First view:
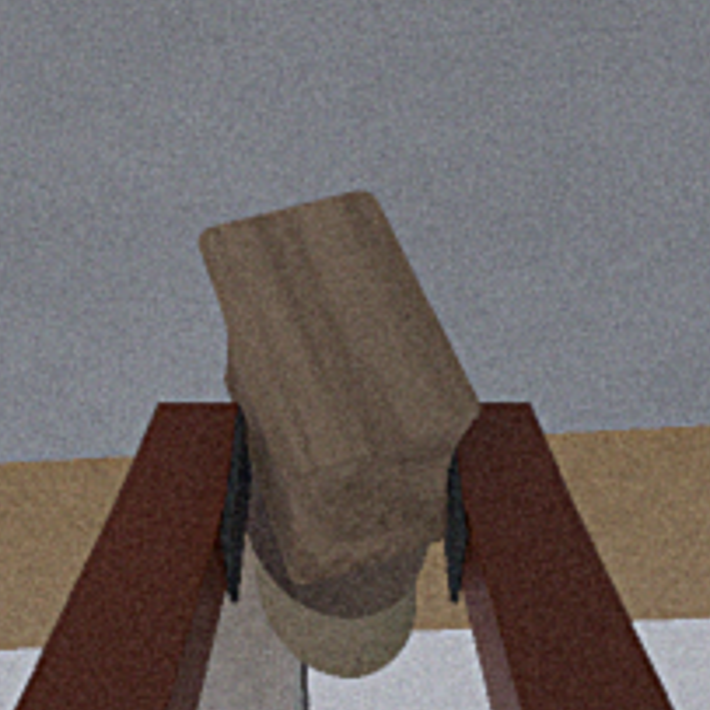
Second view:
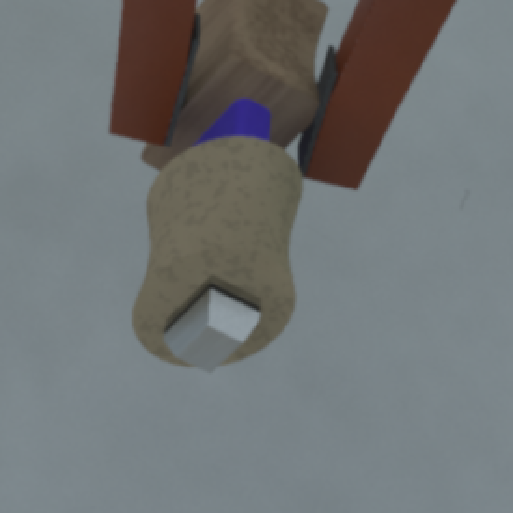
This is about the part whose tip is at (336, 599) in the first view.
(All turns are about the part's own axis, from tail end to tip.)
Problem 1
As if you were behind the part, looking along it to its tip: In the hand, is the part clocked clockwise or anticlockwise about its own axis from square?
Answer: Anticlockwise

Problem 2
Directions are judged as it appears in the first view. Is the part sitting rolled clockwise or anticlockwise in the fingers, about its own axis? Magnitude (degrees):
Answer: Anticlockwise, 19°

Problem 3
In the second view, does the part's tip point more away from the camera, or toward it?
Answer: Toward

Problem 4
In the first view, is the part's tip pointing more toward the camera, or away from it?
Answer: Away
